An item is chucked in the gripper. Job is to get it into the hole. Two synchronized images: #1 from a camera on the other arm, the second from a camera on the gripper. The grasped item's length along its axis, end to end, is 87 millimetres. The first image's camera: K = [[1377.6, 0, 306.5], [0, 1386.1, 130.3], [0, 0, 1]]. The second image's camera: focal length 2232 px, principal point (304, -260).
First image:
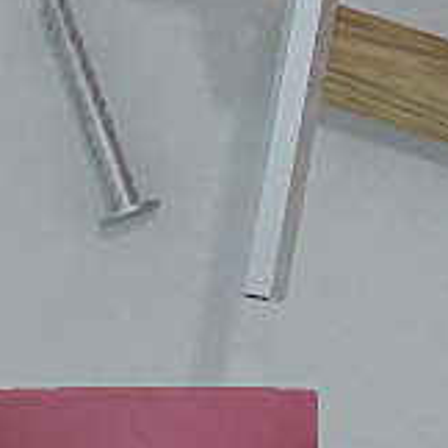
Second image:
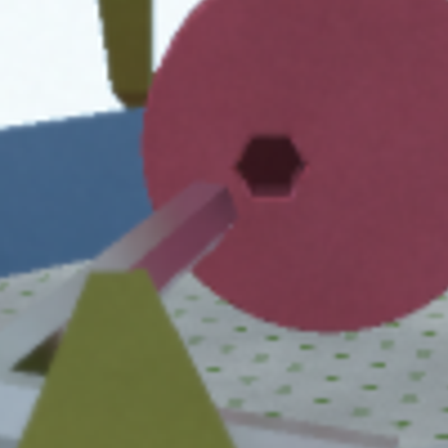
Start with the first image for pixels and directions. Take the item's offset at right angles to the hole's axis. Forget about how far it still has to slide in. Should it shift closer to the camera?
Yes

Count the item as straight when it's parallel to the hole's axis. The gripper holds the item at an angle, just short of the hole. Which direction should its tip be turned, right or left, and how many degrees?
Right, 9.8 degrees

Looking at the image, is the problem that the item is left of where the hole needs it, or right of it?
It's right of it.

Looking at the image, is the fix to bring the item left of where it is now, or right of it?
The fix is to bring it left.
